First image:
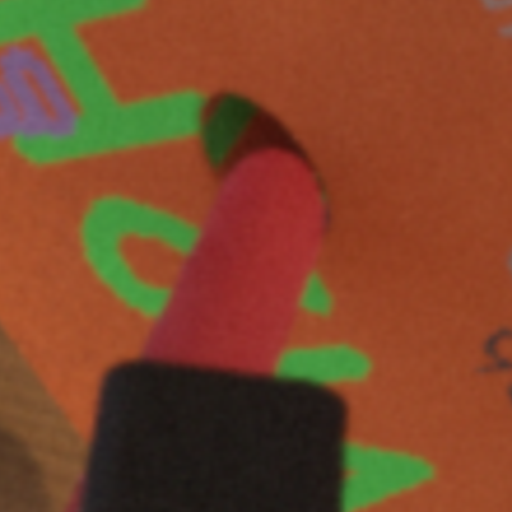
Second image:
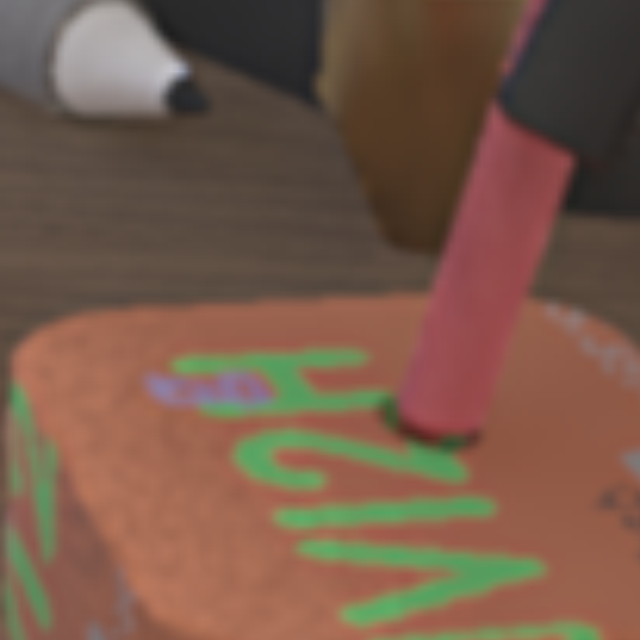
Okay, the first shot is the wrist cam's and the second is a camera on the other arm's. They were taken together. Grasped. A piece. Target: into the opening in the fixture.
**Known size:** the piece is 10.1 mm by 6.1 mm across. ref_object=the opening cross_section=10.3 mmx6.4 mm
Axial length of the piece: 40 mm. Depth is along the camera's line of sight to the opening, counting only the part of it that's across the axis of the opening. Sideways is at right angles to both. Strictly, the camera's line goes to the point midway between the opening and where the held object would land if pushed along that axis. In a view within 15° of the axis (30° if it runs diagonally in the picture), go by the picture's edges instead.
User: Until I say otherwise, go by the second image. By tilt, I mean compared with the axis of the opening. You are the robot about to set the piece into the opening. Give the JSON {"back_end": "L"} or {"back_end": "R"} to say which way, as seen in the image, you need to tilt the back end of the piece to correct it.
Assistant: {"back_end": "L"}
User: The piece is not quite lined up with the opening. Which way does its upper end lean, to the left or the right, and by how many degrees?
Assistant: To the right, 12°
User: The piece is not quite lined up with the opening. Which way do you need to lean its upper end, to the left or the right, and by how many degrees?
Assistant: To the left, 12°
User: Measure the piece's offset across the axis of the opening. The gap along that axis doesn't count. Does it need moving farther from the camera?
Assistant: Yes.
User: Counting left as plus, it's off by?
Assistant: -0.7 mm
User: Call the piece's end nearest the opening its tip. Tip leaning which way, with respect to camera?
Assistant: Toward the camera.
